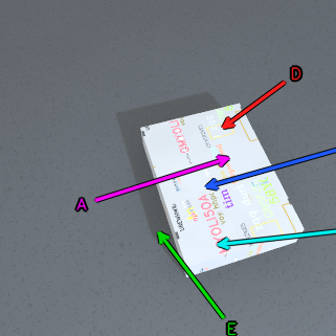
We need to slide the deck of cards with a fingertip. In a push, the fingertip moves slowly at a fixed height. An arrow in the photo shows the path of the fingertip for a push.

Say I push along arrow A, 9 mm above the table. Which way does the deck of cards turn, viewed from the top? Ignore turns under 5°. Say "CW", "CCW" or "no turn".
CW
